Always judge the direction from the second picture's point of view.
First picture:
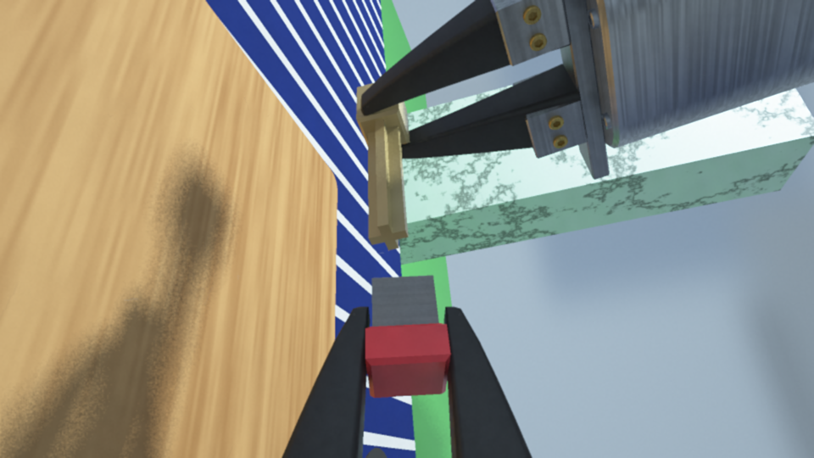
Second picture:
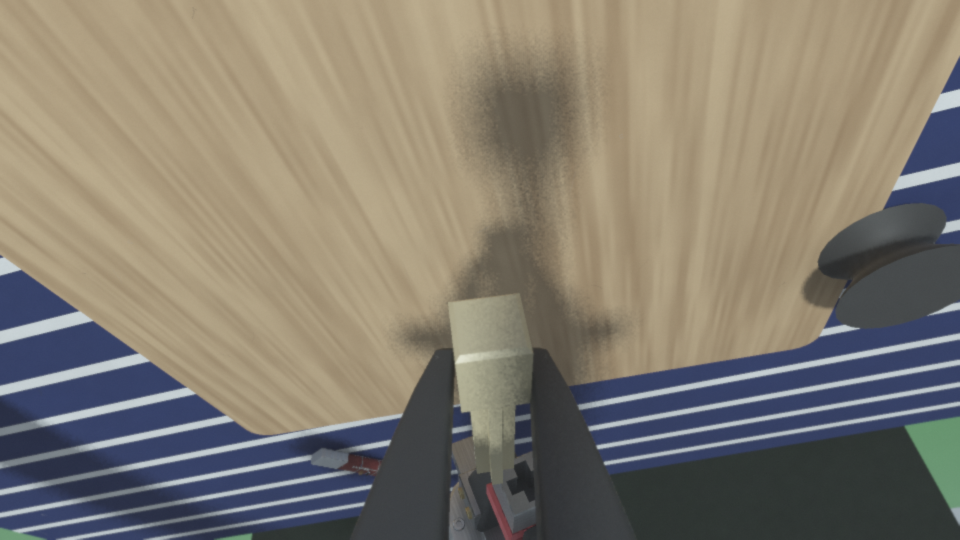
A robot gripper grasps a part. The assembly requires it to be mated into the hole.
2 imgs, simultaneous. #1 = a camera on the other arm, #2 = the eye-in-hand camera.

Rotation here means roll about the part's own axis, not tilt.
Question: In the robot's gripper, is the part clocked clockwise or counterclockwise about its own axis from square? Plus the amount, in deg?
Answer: Counterclockwise, 8°
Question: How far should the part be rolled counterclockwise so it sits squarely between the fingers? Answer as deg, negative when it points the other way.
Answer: -8
